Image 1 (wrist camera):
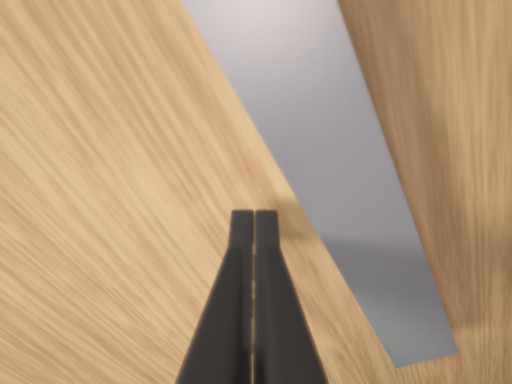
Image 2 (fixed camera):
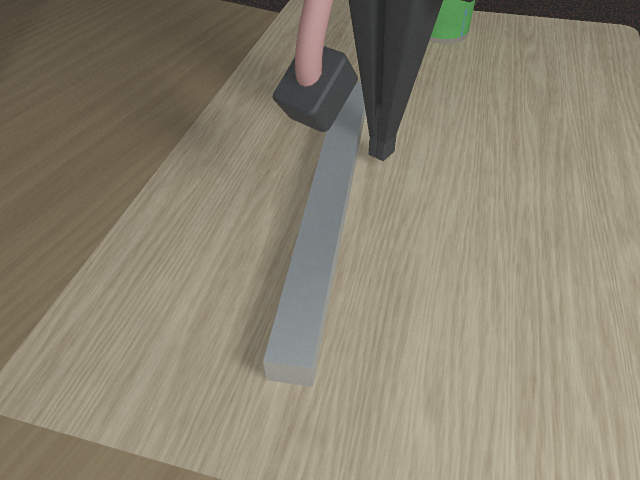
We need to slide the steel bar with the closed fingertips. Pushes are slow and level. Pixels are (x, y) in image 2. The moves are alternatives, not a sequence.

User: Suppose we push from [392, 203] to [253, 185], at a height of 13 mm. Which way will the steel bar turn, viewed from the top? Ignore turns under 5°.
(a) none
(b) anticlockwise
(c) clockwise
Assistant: c

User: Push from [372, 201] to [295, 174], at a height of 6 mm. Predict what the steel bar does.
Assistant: It slides, and turns counterclockwise by about 10° (seen from above).

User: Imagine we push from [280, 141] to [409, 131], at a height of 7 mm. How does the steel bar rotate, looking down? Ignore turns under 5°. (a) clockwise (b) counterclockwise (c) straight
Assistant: a

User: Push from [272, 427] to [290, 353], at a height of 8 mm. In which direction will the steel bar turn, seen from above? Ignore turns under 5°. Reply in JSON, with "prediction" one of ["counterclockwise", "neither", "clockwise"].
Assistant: {"prediction": "neither"}

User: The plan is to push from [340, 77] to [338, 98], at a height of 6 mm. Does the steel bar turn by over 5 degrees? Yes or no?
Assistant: No

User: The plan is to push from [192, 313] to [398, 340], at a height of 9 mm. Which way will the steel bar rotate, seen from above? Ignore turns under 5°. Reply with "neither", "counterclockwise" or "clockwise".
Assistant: counterclockwise
